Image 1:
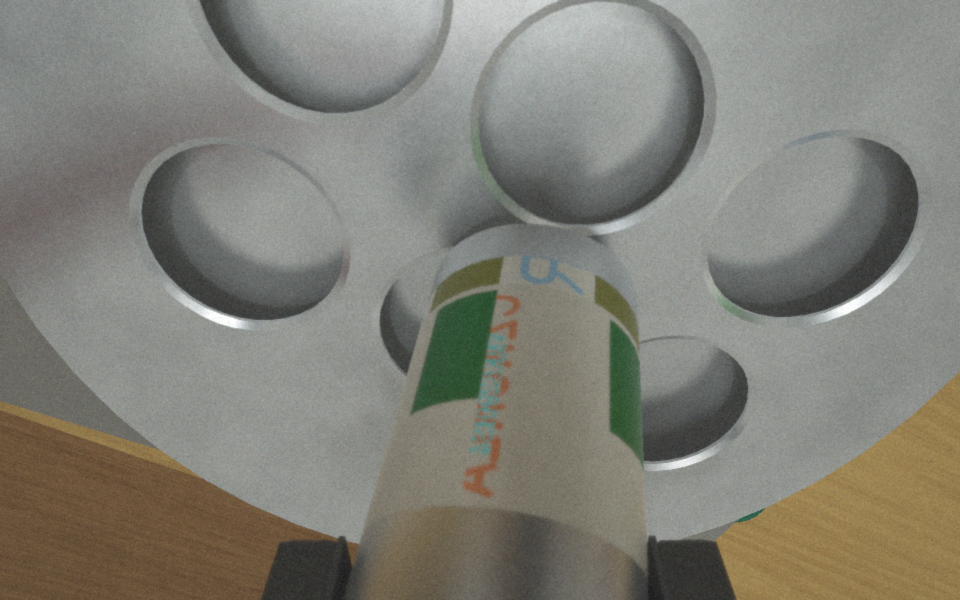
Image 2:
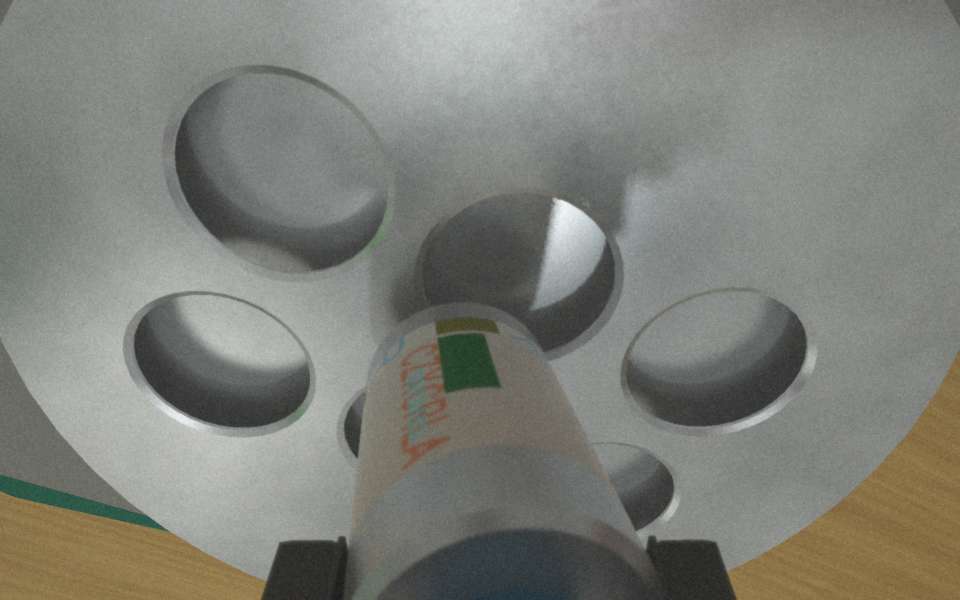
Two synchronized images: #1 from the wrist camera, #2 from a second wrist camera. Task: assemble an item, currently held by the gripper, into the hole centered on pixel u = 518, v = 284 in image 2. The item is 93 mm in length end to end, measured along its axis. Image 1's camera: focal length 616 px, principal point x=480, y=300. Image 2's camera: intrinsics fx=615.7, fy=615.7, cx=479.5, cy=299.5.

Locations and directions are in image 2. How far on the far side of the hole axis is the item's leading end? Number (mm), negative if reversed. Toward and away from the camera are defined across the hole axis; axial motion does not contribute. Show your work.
Image 2: leading end at x=458, y=384, hole at x=518, y=284
Image 1: leading end at x=533, y=296, hole at x=470, y=333
Let g be the gap along the axis, d the offset away from image 2's camera, and s the offset to the right in image 2
s ≈ -15.8 mm
In image 2 it looks 25.1 mm out along the axis: 0.53 g + 0.84 d + 0.08 s = 25.1
In image 1 it looks -9.4 mm out along the axis: 0.6 g - 0.8 d + 0.04 s = -9.4
Solving: g = 14.8 mm, d = 22.1 mm
=> 22.1

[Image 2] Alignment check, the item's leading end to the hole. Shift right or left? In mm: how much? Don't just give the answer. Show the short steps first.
Leading end at x=458, y=384, hole at x=518, y=284
Gap along the axis ≈ 14.8 mm
Pushed straight in, it lands at x=460, y=349
Its miss has a component of 57.7 px left
Scale that way ≈ 3.65 px/mm
Offset = 57.7 / 3.65 = 15.8 mm
=> 15.8 mm right

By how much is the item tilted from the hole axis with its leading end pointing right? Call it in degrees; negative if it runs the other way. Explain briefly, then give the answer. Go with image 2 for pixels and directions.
Leading end at x=458, y=384
50 mm back along its center line: x=481, y=509
If it were straight, that would be at x=447, y=553
The difference has a component of 35.2 px right
At about 5.19 px/mm, that's 35.2 / 5.19 = 6.8 mm
Its back end leans asin(6.8 / 50) = 8° that way, so its leading end points left
=> -8

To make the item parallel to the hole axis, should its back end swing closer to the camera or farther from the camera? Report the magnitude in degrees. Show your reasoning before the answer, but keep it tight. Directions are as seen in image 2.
Leading end at x=458, y=384
50 mm back along its center line: x=481, y=509
If it were straight, that would be at x=447, y=553
The difference has a component of 36.5 px closer to the camera
At about 3.26 px/mm, that's 36.5 / 3.26 = 11.2 mm
Its back end leans asin(11.2 / 50) = 13° that way, so its leading end points farther from the camera
=> 13 deg farther

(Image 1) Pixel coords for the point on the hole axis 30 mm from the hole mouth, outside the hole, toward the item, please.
x=467, y=408

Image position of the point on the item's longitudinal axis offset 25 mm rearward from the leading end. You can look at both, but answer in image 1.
x=523, y=381

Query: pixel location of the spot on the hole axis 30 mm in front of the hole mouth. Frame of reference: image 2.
x=523, y=355

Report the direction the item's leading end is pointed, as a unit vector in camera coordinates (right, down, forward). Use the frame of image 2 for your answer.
[-0.12, -0.34, 0.93]

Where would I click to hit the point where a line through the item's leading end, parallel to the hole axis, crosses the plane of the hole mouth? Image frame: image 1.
x=530, y=265
